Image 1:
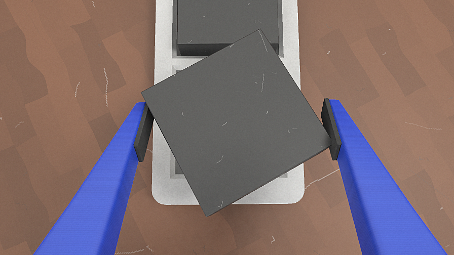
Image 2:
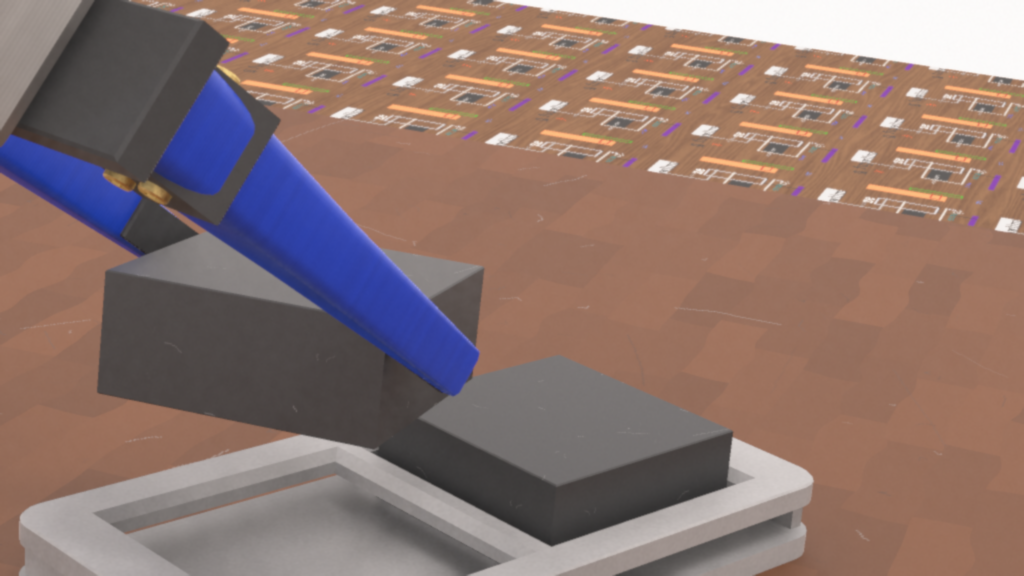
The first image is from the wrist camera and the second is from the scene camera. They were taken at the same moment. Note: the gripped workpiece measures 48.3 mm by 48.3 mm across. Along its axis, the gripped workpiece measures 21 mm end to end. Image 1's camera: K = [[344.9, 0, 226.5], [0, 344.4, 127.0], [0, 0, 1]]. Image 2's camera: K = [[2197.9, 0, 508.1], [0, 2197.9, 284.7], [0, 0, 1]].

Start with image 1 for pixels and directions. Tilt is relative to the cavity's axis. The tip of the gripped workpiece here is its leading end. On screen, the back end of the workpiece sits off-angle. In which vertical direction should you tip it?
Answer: Down
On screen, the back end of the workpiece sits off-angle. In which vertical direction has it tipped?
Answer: Up
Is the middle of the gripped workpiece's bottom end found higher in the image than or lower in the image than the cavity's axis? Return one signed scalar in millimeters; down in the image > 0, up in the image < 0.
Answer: 8.8
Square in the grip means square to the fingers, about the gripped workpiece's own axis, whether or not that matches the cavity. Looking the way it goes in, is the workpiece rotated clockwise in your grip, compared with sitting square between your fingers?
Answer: No
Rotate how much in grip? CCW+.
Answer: -29°
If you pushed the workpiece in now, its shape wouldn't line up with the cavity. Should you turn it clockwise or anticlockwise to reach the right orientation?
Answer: Turn it clockwise.
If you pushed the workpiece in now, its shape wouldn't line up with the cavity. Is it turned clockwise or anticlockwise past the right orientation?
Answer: It's turned anticlockwise past it.
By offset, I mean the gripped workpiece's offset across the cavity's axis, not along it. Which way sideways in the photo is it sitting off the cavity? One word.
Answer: right
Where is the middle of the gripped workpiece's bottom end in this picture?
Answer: (235, 130)
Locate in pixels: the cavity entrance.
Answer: (228, 120)
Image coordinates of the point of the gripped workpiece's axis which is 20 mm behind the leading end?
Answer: (234, 117)
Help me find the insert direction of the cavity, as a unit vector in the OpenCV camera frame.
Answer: [-0.01, 0.14, 0.99]
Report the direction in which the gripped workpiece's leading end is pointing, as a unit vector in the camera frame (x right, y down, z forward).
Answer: [0.04, 0.22, 0.97]
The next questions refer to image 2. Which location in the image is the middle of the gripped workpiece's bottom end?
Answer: (292, 386)
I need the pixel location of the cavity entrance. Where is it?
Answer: (314, 532)
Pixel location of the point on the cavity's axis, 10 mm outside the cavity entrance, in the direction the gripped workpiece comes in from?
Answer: (317, 480)
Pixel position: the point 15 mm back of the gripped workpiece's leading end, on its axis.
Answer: (300, 300)
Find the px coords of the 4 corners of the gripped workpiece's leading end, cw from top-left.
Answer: (96, 393), (222, 331), (472, 380), (375, 450)
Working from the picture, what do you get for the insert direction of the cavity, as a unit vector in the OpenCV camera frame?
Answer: [-0.08, 0.95, 0.32]
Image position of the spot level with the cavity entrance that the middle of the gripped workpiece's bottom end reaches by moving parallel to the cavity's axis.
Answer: (283, 549)
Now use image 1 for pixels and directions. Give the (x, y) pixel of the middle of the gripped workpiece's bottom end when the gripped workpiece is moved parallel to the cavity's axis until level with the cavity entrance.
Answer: (233, 138)
